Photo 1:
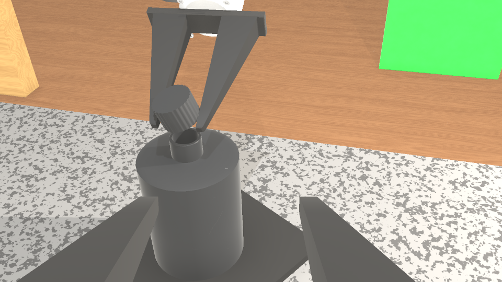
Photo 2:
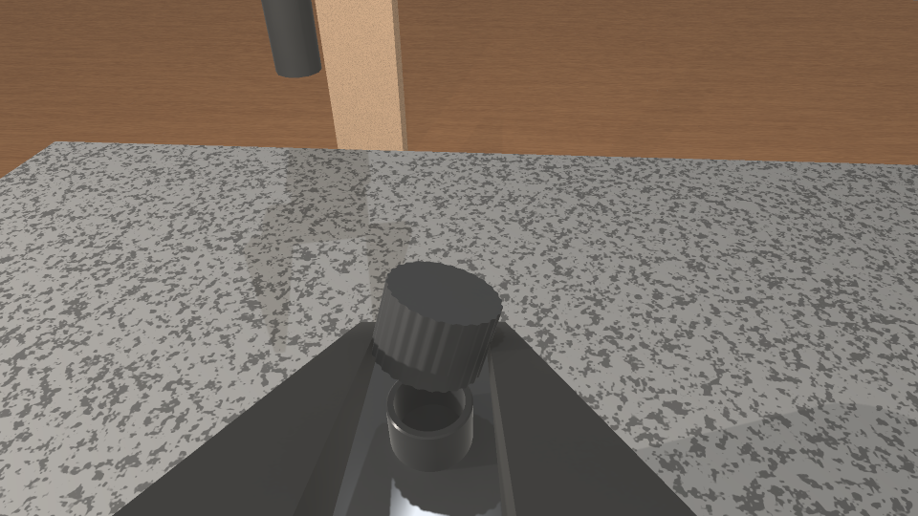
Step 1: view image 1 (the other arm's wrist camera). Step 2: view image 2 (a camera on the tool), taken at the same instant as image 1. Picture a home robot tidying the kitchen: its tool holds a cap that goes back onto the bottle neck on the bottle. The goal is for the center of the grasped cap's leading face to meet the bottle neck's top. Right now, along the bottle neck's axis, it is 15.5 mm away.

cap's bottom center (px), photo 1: [182, 118]
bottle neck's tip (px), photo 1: [185, 136]
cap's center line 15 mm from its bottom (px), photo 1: [172, 101]
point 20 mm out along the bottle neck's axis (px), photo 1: [181, 111]
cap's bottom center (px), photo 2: [426, 353]
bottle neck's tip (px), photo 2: [429, 400]
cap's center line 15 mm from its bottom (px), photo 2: [442, 299]
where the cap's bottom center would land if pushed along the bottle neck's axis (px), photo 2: [429, 395]
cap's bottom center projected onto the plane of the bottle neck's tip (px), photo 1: [184, 137]

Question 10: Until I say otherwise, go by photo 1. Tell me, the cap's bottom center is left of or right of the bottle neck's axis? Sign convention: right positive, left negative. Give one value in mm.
-0.4

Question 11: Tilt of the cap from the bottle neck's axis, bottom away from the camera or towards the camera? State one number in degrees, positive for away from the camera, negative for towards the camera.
6

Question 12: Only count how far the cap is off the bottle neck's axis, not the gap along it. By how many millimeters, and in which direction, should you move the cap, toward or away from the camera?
1.3 mm away from the camera

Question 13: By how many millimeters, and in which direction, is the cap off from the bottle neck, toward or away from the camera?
1.3 mm toward the camera

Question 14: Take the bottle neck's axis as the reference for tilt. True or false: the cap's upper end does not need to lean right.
false

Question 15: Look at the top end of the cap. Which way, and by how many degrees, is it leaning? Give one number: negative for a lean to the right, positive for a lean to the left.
+19°

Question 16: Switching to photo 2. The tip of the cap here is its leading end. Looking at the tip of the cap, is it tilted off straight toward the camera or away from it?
Toward

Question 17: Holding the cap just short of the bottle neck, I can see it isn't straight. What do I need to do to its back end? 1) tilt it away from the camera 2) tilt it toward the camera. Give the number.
2

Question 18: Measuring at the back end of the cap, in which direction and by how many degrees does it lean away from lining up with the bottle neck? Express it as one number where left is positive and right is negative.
-16°
